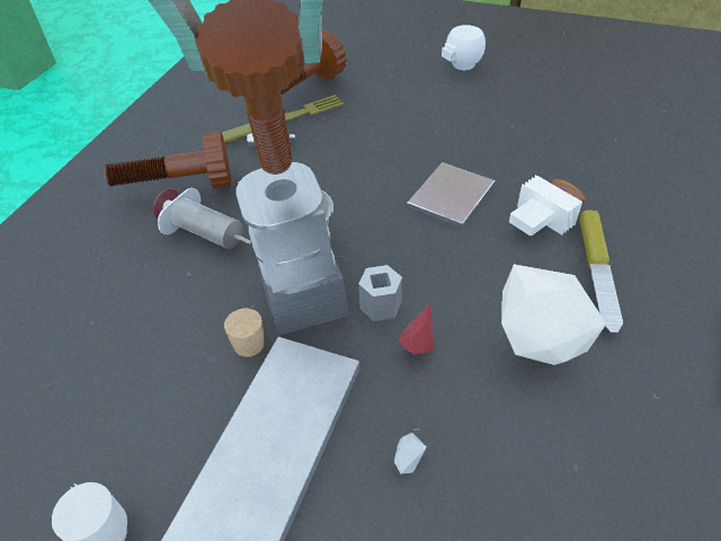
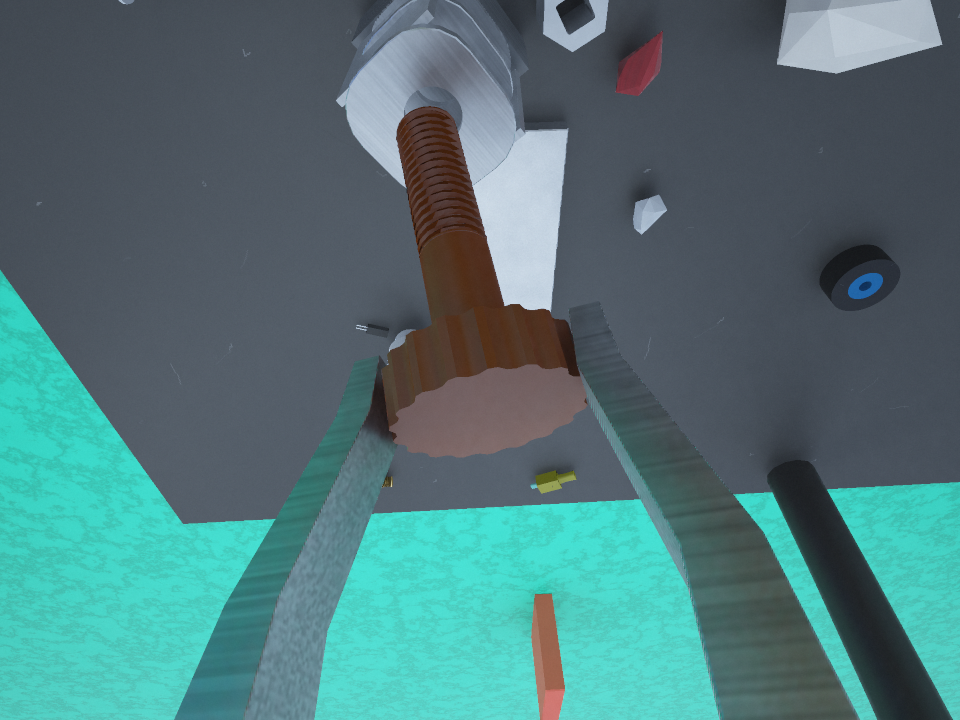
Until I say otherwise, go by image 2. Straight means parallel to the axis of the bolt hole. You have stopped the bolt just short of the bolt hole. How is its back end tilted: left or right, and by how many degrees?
Right, 14°
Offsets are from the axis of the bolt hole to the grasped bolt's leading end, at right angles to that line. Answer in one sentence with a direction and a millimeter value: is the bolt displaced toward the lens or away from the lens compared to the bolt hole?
It is displaced 3.4 mm toward the lens.
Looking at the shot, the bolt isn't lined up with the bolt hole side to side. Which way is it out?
Left
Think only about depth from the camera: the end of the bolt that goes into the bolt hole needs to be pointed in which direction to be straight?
Away from the camera
